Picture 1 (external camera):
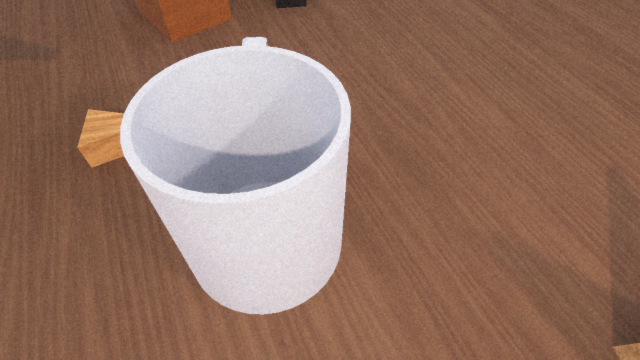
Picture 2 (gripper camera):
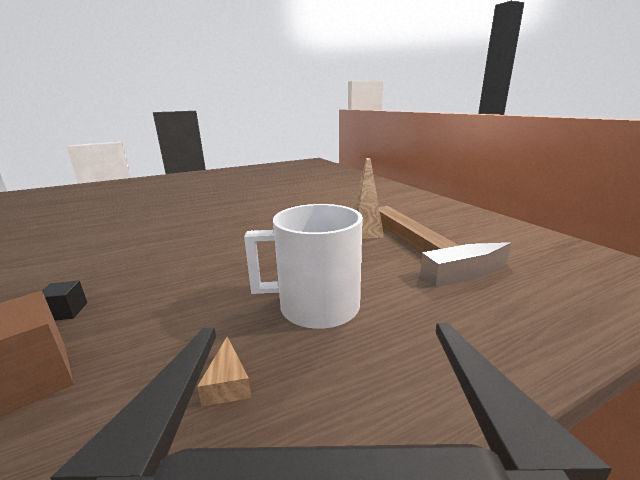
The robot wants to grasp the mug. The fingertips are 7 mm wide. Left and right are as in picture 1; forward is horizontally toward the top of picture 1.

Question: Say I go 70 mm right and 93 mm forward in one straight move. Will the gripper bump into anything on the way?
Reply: No.
